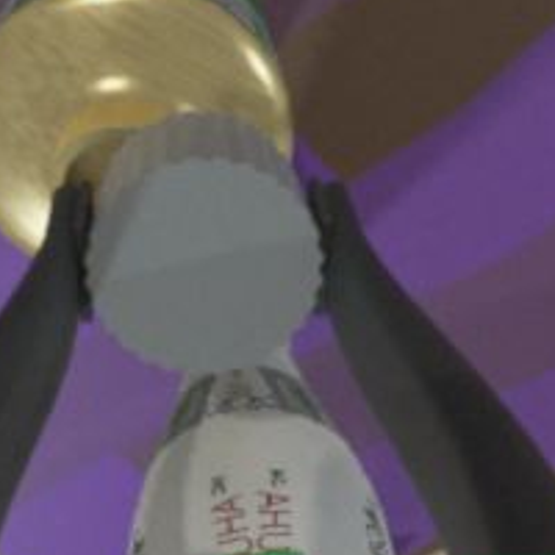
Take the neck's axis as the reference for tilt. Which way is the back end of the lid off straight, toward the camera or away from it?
Toward the camera, by 7.5°.
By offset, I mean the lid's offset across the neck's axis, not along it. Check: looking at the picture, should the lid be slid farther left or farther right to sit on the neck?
Farther left
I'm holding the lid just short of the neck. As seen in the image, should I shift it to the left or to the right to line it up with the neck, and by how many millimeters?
To the left, 14 mm
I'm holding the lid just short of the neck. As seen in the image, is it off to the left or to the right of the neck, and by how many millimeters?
To the right, 14 mm
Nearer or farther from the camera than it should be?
nearer
